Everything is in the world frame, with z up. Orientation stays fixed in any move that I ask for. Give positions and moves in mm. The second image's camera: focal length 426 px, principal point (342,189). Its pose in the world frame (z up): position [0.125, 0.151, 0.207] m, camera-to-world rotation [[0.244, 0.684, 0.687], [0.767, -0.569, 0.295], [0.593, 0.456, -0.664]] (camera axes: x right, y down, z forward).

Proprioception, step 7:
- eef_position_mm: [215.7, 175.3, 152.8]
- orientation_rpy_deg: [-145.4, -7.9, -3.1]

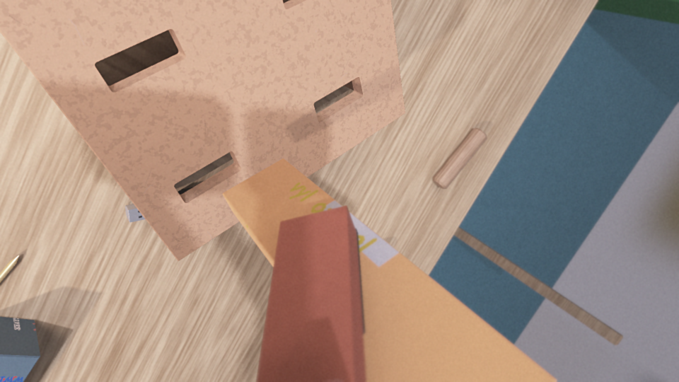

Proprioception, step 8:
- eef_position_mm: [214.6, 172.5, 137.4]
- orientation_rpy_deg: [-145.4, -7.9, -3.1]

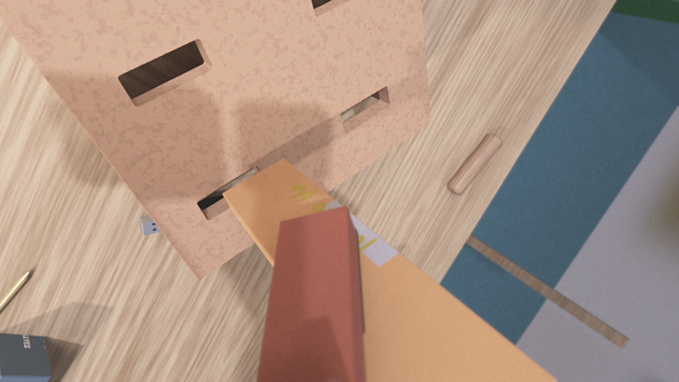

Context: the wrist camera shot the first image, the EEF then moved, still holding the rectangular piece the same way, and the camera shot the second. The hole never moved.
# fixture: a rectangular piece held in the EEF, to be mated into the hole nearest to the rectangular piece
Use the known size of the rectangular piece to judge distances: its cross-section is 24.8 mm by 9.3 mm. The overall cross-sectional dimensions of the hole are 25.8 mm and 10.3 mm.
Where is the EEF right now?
[214.6, 172.5, 137.4]
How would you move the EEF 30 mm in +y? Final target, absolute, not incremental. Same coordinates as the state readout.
[214.6, 202.5, 137.4]
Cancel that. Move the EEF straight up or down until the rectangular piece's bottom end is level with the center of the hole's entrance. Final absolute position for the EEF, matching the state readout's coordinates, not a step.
[214.6, 172.5, 126.9]
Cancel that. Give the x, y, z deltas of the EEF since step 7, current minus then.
[-1.1, -2.8, -15.4]
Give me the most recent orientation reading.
[-145.4, -7.9, -3.1]
